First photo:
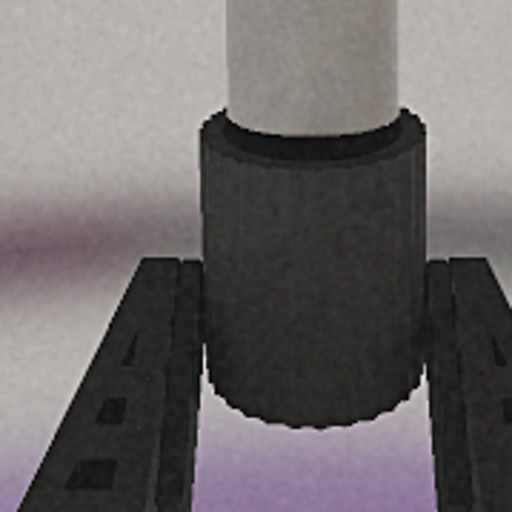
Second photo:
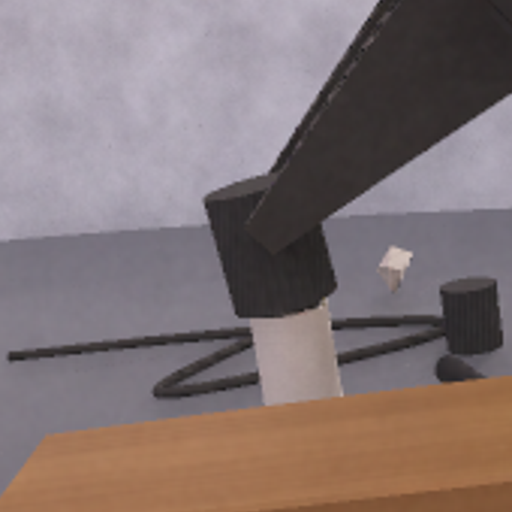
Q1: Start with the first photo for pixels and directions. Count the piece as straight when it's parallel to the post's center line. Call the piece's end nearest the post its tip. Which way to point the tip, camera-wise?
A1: Away from the camera.

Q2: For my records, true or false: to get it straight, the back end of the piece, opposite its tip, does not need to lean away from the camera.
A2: True
